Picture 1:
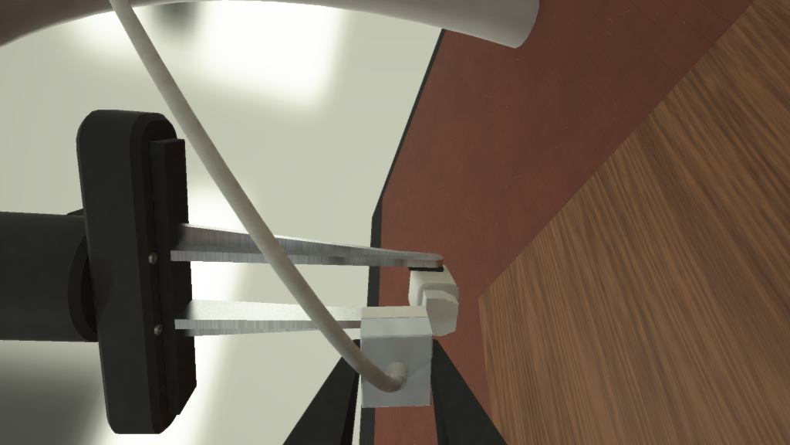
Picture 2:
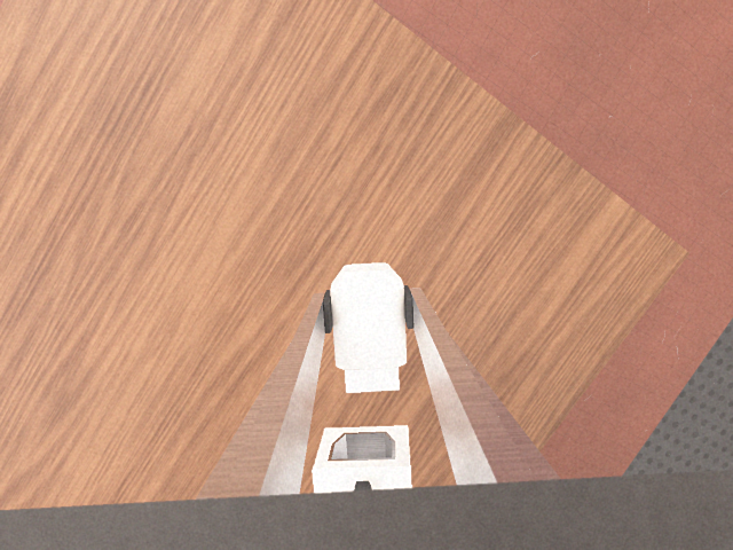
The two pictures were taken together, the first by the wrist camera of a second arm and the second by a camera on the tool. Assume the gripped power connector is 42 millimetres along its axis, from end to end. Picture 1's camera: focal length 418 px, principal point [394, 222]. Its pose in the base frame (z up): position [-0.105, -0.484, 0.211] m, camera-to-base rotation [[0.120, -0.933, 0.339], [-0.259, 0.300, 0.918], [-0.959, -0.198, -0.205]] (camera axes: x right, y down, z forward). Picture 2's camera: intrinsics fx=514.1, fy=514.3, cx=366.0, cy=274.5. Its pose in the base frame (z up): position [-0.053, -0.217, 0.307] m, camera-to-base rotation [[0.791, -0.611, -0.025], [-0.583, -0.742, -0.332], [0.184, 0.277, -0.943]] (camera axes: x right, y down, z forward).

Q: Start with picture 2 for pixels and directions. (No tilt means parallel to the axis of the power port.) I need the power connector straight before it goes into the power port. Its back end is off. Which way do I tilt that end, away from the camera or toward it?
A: Away from the camera.

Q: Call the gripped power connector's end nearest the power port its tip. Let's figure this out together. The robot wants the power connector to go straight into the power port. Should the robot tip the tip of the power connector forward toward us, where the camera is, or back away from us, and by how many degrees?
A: Forward toward us, 2 degrees.

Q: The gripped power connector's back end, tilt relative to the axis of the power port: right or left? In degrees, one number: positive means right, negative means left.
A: 1

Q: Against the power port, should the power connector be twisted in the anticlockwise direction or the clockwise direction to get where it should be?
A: clockwise

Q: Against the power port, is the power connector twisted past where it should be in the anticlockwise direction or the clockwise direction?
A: anticlockwise

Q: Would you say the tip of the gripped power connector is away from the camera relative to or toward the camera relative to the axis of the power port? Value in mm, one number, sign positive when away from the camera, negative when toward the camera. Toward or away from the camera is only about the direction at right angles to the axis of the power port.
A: 21.2

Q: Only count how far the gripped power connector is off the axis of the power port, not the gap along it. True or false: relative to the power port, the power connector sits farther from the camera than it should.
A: True
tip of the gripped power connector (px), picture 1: [441, 317]
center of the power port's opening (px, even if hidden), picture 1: [393, 338]
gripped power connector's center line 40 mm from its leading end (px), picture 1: [426, 281]
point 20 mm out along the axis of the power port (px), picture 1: [391, 316]
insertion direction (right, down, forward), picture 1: [0.05, 0.24, -0.97]
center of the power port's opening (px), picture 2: [363, 445]
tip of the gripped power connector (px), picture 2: [372, 382]
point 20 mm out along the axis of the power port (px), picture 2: [358, 386]
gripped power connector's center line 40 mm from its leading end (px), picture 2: [366, 273]
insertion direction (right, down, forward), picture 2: [0.07, 0.98, 0.19]
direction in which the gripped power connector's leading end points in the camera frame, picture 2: [0.05, 0.97, 0.23]
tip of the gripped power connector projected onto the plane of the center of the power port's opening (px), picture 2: [374, 414]
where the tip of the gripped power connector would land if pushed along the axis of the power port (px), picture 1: [445, 331]
